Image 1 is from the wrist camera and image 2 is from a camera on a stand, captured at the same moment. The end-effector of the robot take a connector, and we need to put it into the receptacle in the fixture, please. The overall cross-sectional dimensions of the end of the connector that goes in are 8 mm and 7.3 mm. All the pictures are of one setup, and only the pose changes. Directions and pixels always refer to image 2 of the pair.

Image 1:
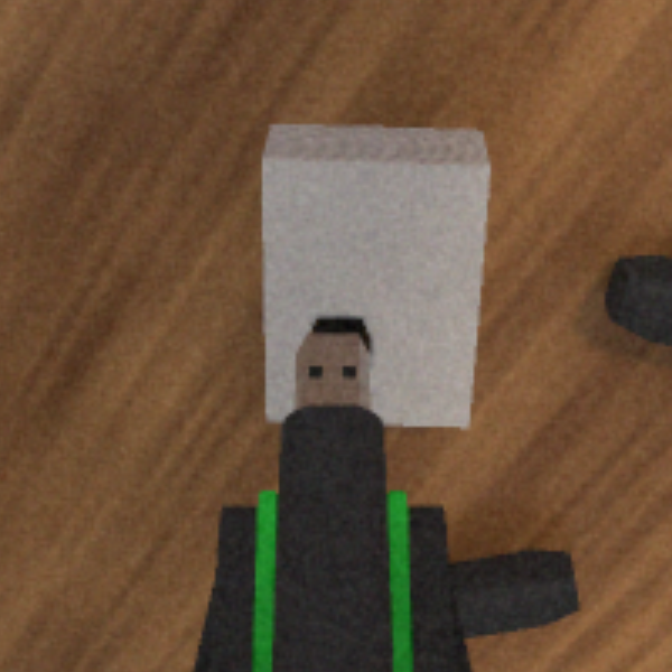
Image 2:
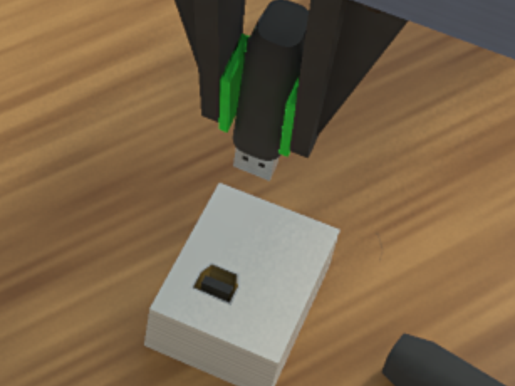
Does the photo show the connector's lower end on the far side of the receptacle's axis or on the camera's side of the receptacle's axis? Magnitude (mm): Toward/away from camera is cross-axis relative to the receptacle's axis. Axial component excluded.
Far side, 13.1 mm
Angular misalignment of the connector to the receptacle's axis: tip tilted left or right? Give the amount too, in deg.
Right, 1°

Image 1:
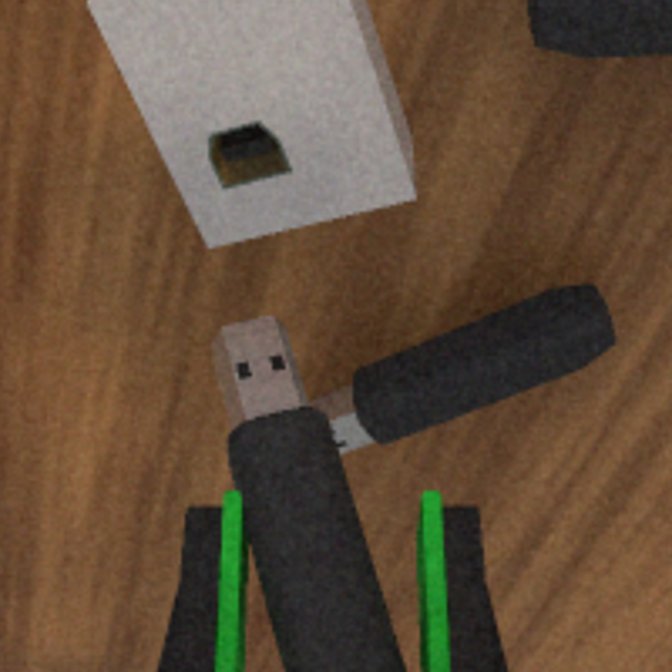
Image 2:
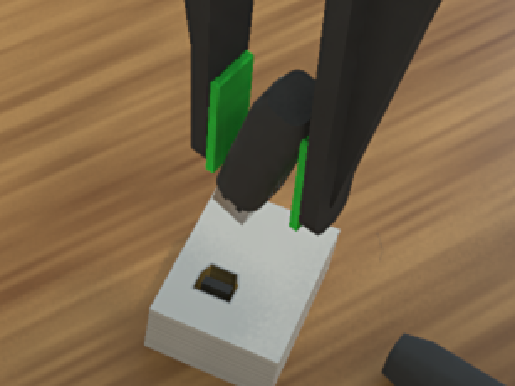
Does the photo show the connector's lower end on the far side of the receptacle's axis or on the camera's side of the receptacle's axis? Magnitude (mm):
Camera's side, 2.3 mm
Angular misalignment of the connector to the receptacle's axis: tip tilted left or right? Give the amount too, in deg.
Left, 6°
